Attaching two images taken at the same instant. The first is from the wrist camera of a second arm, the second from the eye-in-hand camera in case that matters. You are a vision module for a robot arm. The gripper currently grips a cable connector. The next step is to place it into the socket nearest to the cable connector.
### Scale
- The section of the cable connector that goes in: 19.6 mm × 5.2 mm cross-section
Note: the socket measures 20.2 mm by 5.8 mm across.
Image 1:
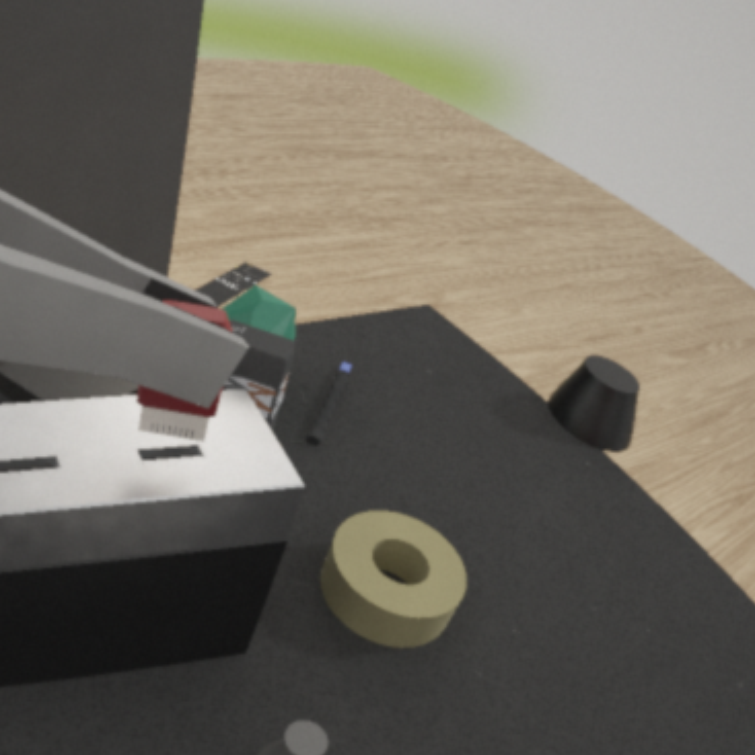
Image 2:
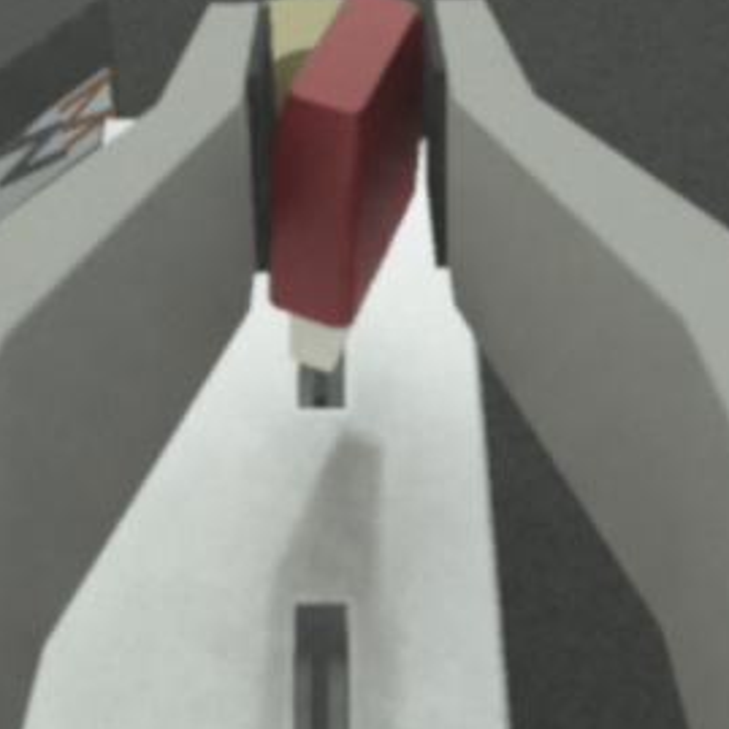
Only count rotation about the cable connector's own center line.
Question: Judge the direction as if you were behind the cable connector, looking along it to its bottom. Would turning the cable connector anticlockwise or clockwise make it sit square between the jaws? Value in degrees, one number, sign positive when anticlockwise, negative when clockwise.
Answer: 22
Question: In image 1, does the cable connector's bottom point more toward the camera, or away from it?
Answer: Away
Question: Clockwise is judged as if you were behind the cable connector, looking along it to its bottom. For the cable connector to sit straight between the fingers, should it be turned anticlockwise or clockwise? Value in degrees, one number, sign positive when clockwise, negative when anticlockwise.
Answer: -22
